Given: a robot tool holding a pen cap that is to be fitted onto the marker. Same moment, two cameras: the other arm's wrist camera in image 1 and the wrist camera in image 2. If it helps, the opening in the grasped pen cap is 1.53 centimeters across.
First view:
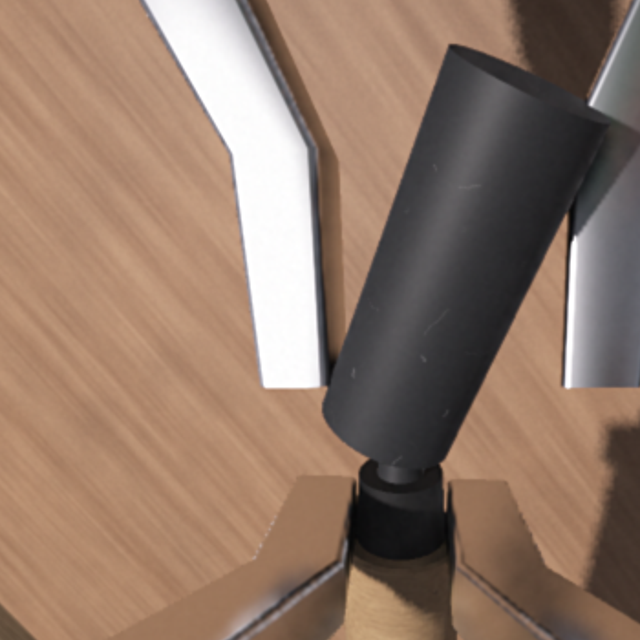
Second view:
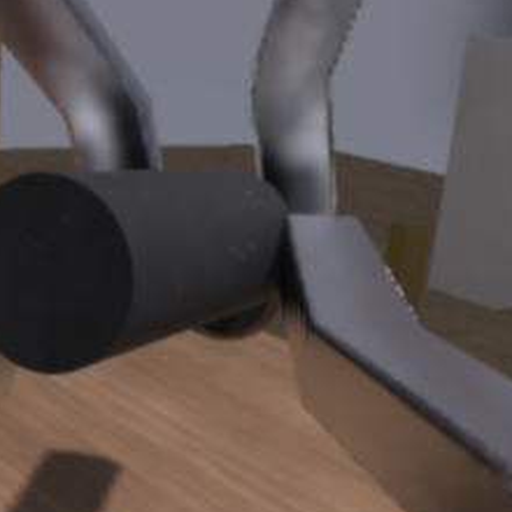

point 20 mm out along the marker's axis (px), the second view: [219, 325]
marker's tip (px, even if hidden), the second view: [224, 298]
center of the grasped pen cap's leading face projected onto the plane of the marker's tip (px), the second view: [229, 237]

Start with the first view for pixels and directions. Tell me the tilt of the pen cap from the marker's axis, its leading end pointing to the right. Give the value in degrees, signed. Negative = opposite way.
-21

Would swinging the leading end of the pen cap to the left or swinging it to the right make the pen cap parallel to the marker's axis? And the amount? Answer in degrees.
right, 21°

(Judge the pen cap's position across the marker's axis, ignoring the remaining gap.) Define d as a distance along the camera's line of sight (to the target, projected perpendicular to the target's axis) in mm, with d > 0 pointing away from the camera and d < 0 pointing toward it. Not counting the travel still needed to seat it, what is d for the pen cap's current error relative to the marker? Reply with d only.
-8.4

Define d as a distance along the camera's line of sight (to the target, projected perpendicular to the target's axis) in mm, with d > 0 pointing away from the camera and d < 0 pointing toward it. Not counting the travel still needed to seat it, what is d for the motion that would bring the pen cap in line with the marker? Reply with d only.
8.4
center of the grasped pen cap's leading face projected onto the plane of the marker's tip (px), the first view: [386, 452]
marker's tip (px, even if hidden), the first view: [400, 426]
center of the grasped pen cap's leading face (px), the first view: [385, 427]
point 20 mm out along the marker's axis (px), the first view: [400, 294]
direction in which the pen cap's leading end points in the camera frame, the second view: [0.42, -0.13, 0.90]

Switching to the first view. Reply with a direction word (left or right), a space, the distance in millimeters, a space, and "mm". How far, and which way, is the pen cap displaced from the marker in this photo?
left 2.2 mm

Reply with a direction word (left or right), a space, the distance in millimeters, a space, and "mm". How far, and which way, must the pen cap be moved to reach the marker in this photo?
right 2.2 mm
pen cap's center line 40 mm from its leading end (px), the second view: [72, 269]

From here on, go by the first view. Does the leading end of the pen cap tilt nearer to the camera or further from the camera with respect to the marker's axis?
further
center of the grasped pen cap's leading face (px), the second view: [229, 240]
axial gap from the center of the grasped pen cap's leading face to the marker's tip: 3.9 mm
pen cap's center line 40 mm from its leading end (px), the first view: [509, 133]
